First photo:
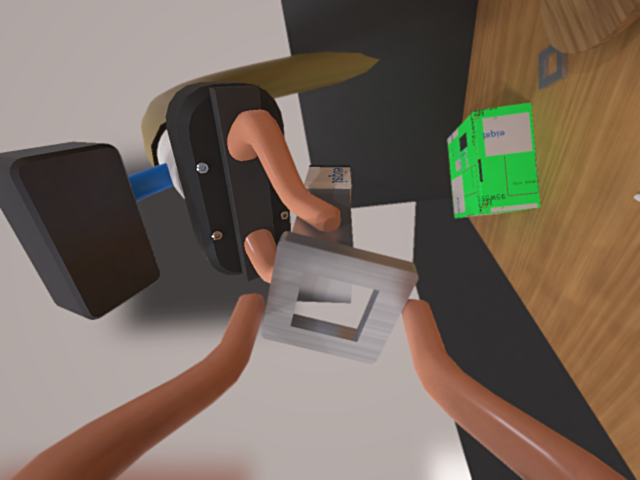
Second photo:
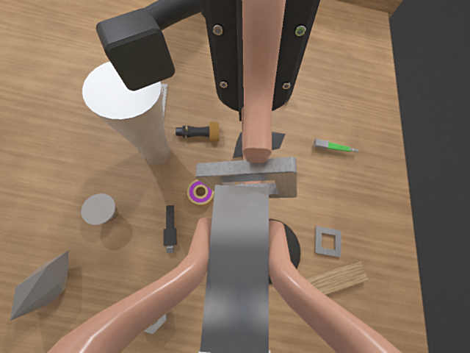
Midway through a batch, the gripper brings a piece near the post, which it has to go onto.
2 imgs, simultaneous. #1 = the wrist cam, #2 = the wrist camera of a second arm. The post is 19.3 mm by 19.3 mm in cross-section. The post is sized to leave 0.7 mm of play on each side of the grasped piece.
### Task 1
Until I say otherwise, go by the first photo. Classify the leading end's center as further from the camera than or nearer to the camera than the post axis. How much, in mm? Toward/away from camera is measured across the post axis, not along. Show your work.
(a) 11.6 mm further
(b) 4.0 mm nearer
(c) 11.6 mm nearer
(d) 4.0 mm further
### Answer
The first photo: leading end at [333, 296], post at [320, 278]
The second photo: leading end at [251, 188], post at [241, 193]
Let g be the gap along the axis, d the offset away from the first photo's camera, and s the offset to the right in the first photo
s ≈ 4.3 mm
In the first photo it looks 5.1 mm out along the axis: 0.62 g + 0.78 d - 0.03 s = 5.1
In the second photo it looks 2.2 mm out along the axis: 0.96 g + 0.02 d - 0.28 s = 2.2
Solving: g = 3.5 mm, d = 4.0 mm
=> d
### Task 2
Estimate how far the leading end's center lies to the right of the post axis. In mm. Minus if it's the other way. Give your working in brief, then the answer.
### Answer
Leading end at [333, 296], post at [320, 278]
Gap along the axis ≈ 3.5 mm
Pushed straight on, it lands at [333, 289]
Its miss has a component of 14.1 px to the right
Scale that way ≈ 3.29 px/mm
Offset = 14.1 / 3.29 = 4.3 mm
=> 4.3
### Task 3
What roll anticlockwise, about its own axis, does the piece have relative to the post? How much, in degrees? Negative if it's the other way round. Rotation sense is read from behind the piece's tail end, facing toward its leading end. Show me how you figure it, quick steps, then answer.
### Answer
Across its leading end, its midline runs from [273, 282] to [392, 311]
Matched to the post, that would run from [272, 293] to [396, 300]
So it's rolled about 14° clockwise
=> -14
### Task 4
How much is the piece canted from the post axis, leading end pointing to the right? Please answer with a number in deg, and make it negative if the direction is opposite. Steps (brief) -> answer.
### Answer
Leading end at [333, 296]
10 mm back along its center line: [331, 321]
If it were straight, that would be at [332, 322]
The difference has a component of 1.4 px to the left
At about 3.73 px/mm, that's 1.4 / 3.73 = 0.4 mm
Its tail end leans asin(0.4 / 10) = 2° that way, so its leading end points to the right
=> 2
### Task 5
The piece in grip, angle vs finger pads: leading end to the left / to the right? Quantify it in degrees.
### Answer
right, 2°
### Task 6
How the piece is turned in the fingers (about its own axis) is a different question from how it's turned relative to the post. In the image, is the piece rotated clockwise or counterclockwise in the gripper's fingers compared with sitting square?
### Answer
clockwise
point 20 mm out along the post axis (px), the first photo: [315, 329]
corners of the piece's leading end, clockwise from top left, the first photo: [282, 229], [416, 262], [373, 350], [265, 325]
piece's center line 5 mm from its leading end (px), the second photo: [252, 177]
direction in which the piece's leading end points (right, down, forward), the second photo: [-0.04, 0.95, -0.32]
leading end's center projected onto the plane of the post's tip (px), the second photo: [251, 196]
